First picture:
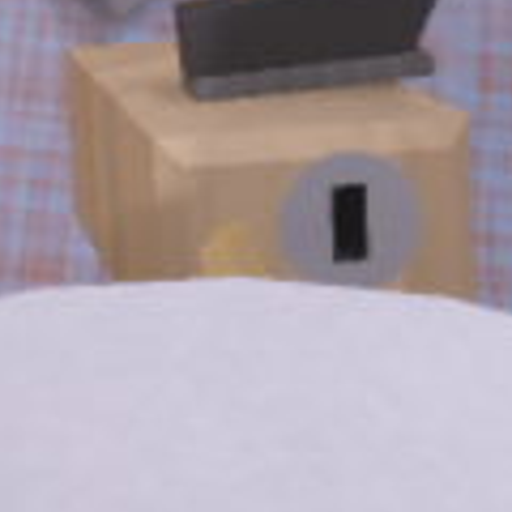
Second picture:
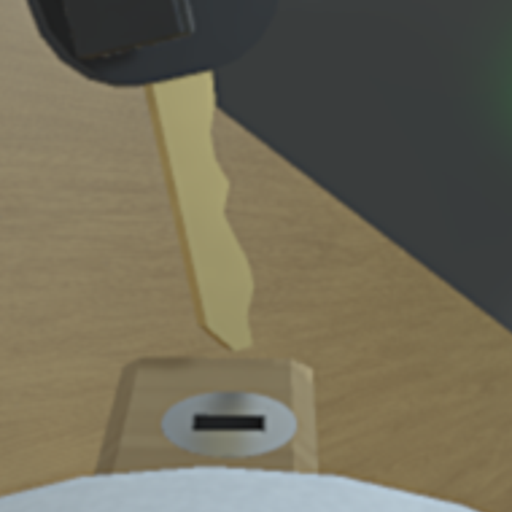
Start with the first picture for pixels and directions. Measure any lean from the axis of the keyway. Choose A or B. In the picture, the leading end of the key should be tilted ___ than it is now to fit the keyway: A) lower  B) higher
A

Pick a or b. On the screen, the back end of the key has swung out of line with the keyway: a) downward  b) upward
a

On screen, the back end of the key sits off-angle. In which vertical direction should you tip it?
Up

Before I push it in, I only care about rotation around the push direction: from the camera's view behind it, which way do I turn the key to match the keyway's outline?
Clockwise

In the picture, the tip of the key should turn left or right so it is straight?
left

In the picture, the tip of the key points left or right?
right

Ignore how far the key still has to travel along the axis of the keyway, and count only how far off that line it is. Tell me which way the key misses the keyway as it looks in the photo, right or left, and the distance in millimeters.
Left, 11 millimeters
